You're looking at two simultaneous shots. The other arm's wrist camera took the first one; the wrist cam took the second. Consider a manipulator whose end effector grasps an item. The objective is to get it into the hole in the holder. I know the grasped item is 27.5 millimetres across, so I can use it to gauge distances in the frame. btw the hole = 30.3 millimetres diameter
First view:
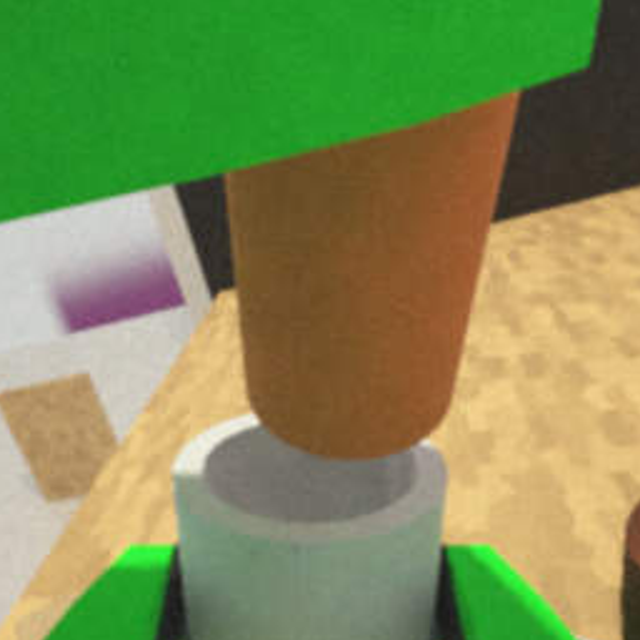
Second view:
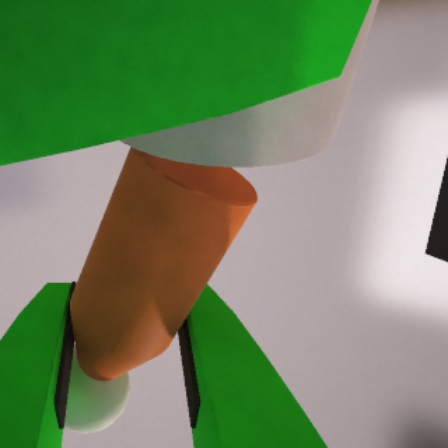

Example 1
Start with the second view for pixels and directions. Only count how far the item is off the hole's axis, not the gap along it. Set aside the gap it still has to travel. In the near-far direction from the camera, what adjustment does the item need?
Move it nearer the camera.
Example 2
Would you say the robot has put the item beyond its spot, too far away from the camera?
Yes
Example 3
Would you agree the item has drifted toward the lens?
No
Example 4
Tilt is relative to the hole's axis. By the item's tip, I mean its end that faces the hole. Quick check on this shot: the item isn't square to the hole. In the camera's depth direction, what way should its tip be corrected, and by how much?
Toward the camera, 10°
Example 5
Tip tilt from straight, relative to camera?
10° away from the camera.
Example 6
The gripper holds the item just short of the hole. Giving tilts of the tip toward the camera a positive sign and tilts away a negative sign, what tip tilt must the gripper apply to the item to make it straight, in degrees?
+10°
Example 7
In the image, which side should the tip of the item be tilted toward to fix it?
Left
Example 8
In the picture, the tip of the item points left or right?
right
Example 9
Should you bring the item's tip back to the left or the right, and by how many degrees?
The left, 19°
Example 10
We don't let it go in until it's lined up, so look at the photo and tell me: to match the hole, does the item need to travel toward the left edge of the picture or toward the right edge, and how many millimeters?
Toward the right edge, 2 mm
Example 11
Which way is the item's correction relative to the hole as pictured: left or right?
Right
